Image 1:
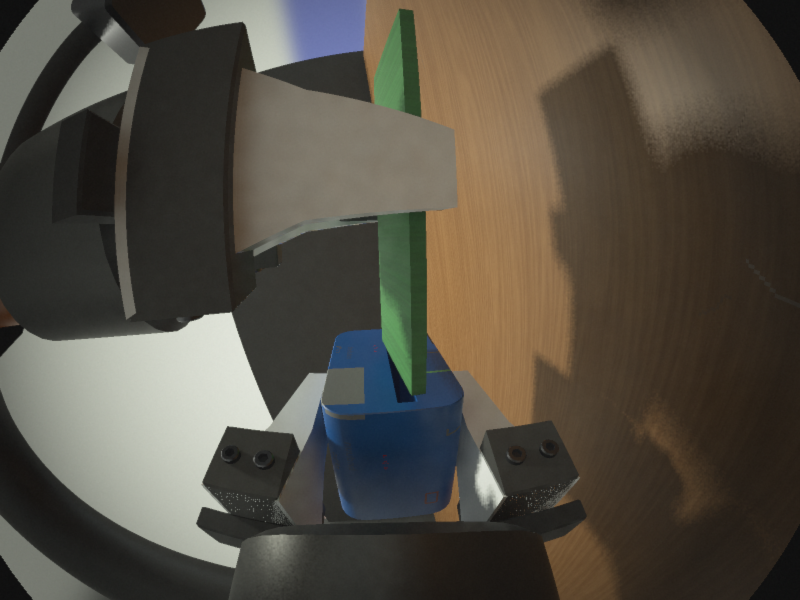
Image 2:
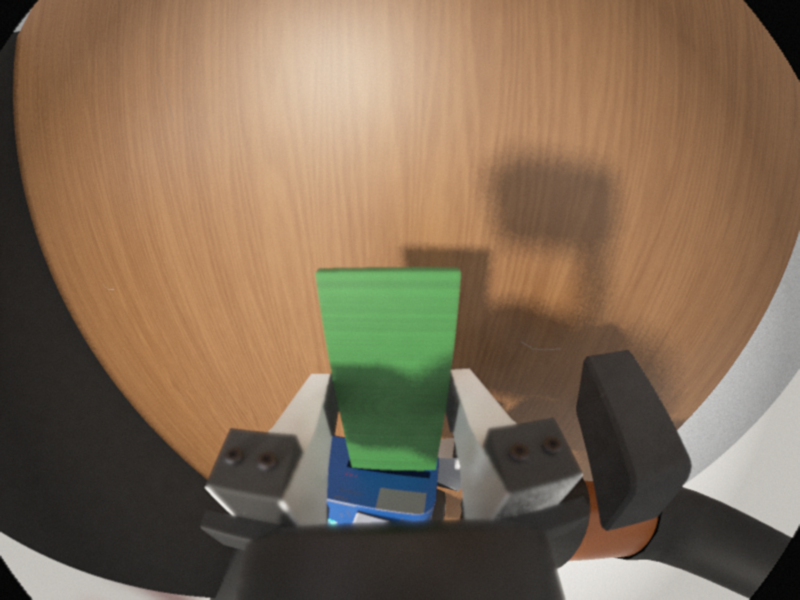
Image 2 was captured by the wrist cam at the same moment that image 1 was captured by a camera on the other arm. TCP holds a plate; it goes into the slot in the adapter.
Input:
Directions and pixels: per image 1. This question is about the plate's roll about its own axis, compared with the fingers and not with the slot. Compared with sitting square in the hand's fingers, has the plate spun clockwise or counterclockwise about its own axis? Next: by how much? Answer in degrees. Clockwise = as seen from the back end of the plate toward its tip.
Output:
clockwise, 5°
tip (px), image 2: (393, 466)
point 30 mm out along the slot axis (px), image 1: (395, 267)
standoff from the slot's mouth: 2.8 mm
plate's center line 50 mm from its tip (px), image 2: (391, 392)
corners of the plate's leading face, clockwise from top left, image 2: (353, 461), (435, 464), (435, 470), (352, 467)
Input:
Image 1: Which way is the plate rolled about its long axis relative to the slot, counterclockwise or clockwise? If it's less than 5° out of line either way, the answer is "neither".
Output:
counterclockwise
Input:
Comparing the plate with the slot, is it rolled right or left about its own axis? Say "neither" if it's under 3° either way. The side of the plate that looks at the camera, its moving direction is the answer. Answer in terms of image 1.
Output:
right
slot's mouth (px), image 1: (398, 367)
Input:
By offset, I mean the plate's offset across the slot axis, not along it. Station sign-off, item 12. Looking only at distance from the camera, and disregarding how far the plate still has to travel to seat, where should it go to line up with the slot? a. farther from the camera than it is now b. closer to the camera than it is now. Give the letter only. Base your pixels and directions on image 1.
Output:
a
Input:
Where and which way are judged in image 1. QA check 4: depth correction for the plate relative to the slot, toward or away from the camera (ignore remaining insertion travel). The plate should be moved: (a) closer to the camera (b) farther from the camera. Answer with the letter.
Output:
b
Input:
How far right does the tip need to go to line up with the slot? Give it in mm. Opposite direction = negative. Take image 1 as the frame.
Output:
-0.5
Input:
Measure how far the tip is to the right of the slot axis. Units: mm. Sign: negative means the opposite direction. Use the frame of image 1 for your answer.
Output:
0.5
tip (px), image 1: (399, 362)
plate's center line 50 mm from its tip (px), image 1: (395, 183)
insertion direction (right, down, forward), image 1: [0.03, 0.97, 0.23]
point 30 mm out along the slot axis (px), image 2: (385, 432)
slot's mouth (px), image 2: (388, 469)
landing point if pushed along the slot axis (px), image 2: (393, 469)
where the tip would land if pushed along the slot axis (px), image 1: (400, 371)
